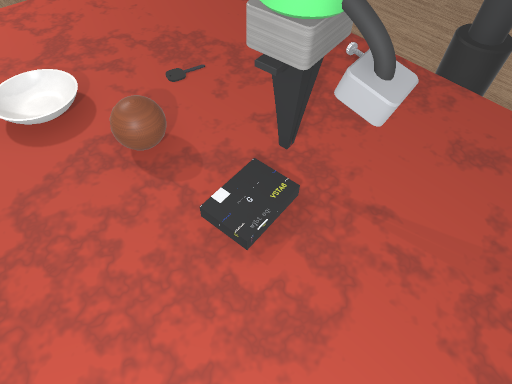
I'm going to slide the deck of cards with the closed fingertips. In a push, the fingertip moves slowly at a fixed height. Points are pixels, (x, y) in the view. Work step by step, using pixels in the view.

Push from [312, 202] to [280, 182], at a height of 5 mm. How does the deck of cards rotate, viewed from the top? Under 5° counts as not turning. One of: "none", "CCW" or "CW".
Center of mass: [251, 200]
Looking along the push, its line passes 41 mm right of the center of mass.
Pushing on the right turns it counterclockwise.
Answer: CCW
